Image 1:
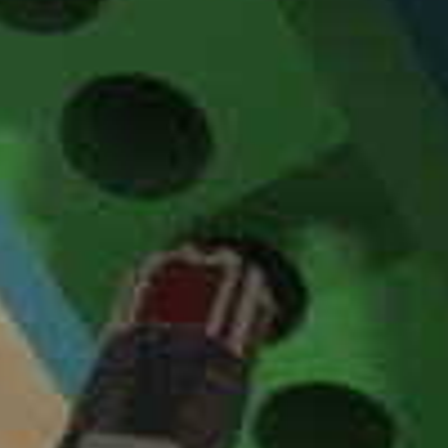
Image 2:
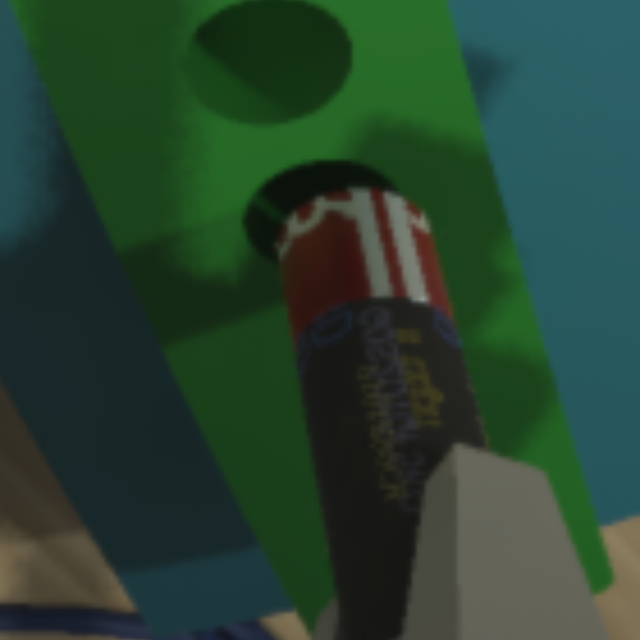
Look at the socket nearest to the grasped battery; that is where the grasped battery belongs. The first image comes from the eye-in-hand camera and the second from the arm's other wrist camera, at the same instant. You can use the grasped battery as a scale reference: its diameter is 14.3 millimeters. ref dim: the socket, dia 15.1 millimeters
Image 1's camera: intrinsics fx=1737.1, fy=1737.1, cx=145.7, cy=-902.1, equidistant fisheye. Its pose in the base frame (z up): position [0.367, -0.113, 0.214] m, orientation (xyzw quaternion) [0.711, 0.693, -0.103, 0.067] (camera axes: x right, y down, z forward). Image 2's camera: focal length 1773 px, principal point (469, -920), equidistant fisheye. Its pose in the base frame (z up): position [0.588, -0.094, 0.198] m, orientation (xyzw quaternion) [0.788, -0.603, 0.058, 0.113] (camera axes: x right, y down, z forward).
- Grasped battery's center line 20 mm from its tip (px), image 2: (385, 391)
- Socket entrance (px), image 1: (232, 294)
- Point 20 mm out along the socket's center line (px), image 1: (188, 415)
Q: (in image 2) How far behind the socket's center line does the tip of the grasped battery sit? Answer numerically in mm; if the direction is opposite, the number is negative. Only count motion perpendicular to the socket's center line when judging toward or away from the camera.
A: 1.8
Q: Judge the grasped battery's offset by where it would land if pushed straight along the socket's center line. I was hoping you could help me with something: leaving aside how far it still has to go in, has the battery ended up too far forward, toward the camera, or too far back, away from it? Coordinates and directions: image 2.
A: back
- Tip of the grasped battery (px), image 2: (353, 239)
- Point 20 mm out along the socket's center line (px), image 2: (361, 362)
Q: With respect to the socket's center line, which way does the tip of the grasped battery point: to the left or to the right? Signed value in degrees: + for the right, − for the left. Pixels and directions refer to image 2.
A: 2
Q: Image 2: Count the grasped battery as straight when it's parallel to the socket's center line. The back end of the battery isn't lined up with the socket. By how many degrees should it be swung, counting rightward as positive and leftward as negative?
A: +2°
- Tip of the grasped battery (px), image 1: (200, 298)
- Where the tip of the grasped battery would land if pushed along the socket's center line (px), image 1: (205, 286)
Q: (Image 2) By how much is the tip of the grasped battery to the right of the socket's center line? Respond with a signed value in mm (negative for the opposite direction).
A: 2.2
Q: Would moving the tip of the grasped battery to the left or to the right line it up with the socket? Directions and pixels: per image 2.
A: Left
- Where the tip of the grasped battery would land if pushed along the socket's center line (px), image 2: (349, 224)
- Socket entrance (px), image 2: (323, 216)
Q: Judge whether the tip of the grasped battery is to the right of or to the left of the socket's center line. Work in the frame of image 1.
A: Left
